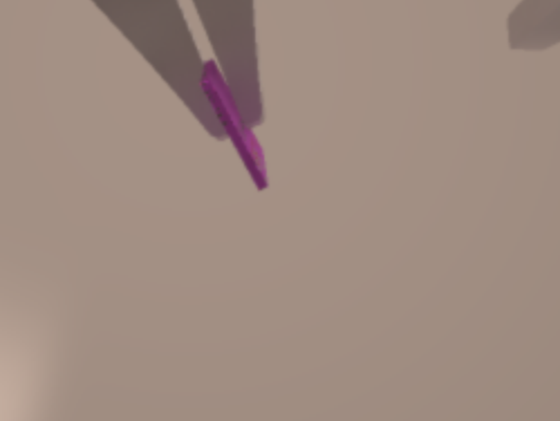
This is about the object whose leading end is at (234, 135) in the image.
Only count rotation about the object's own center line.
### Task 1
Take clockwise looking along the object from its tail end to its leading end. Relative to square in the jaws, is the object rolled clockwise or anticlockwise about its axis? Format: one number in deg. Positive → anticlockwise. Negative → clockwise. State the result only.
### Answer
-4
